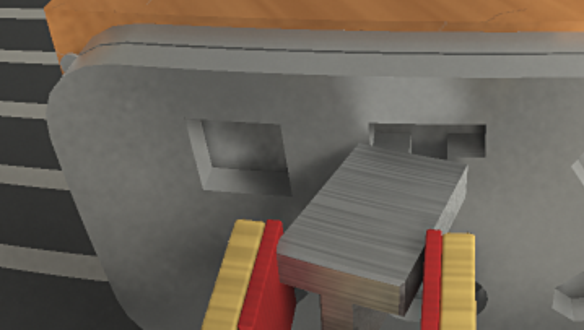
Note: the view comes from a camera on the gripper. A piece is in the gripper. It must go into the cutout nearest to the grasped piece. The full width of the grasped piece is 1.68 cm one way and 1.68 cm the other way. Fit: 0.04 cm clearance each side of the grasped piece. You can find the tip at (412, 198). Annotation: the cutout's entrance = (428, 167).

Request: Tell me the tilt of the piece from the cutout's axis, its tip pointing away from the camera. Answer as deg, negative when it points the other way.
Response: +10
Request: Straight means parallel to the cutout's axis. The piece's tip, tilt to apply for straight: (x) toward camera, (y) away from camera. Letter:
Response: x
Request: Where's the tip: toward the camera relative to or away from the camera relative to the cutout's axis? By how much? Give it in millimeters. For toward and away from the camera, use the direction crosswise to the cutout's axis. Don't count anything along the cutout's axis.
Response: Away, 2.6 mm
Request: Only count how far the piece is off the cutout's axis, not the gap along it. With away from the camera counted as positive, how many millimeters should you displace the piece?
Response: -2.6 mm
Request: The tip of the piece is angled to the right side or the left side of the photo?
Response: It is angled to the right side.
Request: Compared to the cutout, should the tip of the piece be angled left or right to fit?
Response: Left.
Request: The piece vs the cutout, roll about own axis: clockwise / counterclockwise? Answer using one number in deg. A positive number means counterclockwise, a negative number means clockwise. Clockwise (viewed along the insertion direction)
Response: -1
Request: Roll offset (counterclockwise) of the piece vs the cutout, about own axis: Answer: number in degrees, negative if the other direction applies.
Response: -1
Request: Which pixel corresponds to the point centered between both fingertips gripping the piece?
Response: (357, 268)
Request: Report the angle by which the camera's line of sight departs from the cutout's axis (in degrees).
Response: 43°
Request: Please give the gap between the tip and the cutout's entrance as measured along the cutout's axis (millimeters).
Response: 4.5 mm
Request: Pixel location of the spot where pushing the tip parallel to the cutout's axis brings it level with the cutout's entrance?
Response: (413, 178)
